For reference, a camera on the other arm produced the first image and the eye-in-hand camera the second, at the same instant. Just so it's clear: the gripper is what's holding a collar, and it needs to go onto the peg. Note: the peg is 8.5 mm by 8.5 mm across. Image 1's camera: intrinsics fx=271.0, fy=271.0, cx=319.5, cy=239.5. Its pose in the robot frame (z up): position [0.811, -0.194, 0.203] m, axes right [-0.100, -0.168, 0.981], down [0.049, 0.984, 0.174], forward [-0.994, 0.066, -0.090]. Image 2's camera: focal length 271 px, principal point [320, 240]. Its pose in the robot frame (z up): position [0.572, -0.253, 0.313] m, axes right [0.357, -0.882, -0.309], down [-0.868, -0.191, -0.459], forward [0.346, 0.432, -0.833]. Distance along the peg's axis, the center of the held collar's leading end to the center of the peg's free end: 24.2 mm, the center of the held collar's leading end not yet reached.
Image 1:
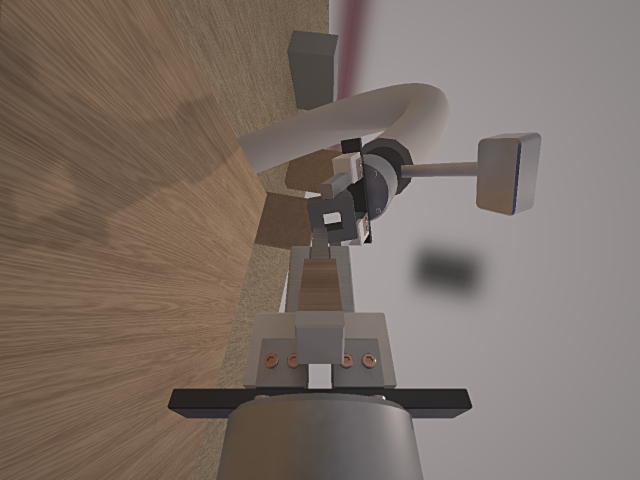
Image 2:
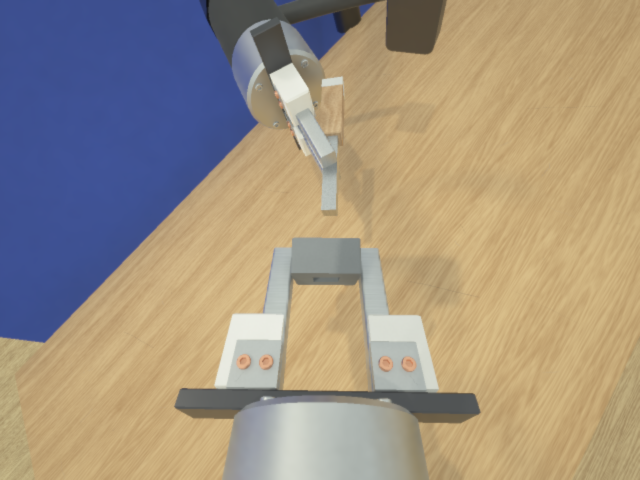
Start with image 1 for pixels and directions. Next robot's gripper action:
Turn the collar 10° counterclockwise, as seen from its tail end. Shift the collar 9.3 mm left. Then push it straight on.

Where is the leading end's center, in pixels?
[333, 221]

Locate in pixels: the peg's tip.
[319, 233]

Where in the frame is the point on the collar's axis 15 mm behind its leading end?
[331, 215]

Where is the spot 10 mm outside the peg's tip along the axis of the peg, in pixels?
[319, 228]

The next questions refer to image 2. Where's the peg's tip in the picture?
[329, 212]

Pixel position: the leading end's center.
[326, 247]

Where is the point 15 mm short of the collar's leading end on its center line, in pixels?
[326, 276]

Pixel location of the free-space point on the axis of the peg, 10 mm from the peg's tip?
[329, 228]

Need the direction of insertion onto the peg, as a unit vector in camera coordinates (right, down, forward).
[0.04, -0.94, 0.33]

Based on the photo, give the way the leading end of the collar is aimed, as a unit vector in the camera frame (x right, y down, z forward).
[0.01, -0.95, 0.32]

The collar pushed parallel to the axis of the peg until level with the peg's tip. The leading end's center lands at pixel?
[327, 205]

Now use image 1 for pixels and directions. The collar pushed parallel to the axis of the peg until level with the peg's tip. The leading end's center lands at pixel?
[334, 233]

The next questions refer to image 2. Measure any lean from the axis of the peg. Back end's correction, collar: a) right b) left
b

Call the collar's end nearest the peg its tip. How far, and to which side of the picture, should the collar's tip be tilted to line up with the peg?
2° to the right
